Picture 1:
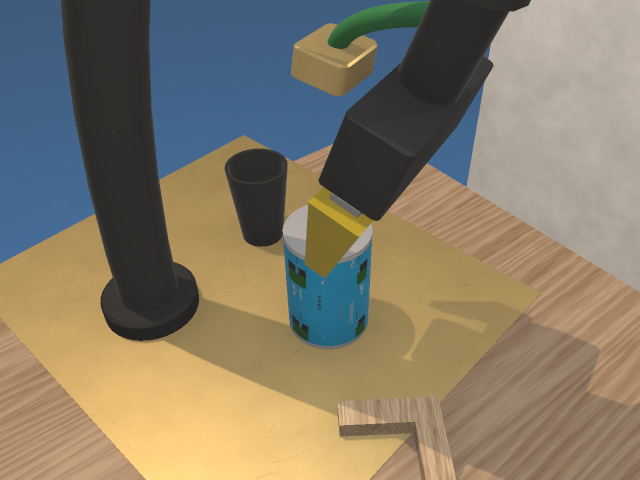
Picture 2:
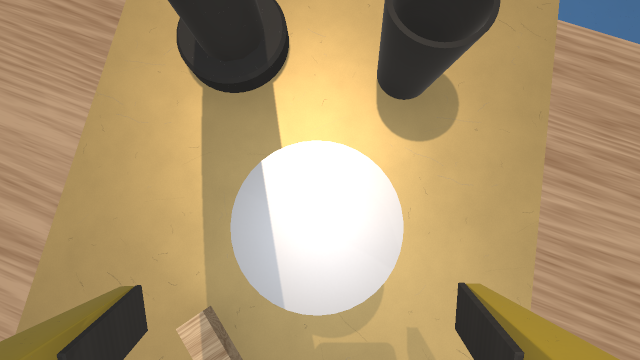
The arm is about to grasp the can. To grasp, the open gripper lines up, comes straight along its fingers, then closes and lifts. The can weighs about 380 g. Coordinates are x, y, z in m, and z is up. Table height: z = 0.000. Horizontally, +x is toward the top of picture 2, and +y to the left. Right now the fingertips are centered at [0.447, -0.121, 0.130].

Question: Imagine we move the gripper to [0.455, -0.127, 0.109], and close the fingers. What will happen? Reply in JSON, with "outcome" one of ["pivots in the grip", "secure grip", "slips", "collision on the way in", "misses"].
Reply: {"outcome": "slips"}

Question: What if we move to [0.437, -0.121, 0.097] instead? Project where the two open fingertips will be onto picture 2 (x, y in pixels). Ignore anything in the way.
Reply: [185, 314] and [426, 313]

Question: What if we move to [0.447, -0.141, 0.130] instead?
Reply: [201, 308] and [514, 306]
